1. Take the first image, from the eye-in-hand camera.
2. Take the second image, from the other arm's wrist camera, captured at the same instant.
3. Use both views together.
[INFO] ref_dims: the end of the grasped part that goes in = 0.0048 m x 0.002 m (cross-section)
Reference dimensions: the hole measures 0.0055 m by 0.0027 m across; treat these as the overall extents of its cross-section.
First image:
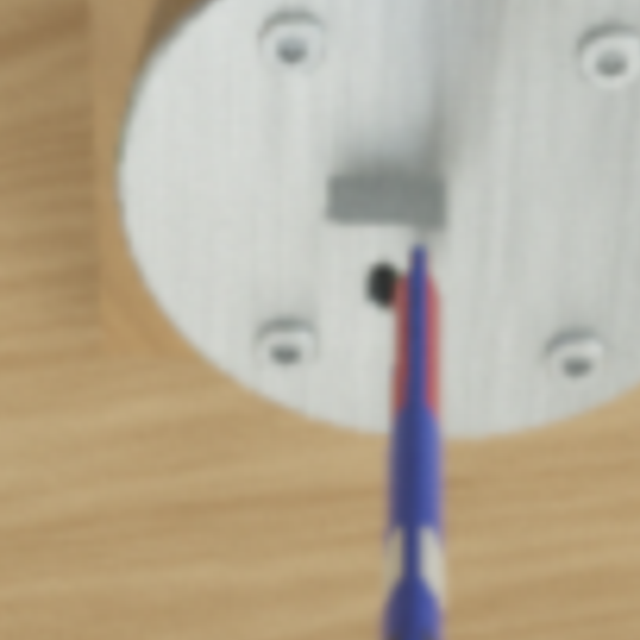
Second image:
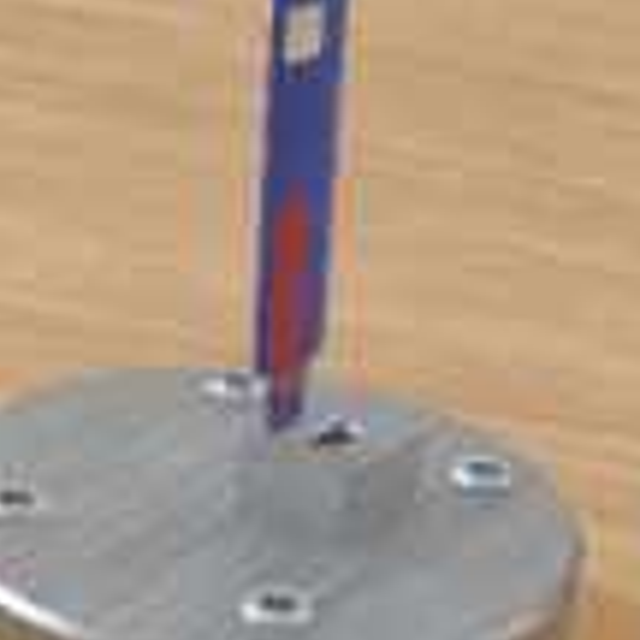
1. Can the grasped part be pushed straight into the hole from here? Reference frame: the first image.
Not yet. Swing the grasped part's tail end 5.2° away from the viewer, pivoting on its tip. Turn it 2.6° clockwise, as seen from its tail end. Shift the grasped part 3.1 mm to the left and 3.9 mm away from the viewer. Then guide it straight in.
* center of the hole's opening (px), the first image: (383, 287)
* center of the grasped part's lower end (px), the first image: (418, 267)
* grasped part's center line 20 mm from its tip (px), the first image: (415, 424)
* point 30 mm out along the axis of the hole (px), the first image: (375, 565)
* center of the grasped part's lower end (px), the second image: (284, 420)
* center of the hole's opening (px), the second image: (334, 435)
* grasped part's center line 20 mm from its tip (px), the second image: (297, 215)
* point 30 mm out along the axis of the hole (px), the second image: (370, 115)
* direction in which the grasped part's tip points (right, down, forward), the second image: [-0.04, 0.86, 0.51]
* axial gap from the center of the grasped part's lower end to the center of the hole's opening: 1.8 mm
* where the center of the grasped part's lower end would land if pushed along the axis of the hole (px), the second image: (282, 439)
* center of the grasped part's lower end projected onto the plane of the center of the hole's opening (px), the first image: (418, 253)

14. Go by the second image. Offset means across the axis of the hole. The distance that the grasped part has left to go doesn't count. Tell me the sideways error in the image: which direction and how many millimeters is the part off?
Left, 4.6 mm
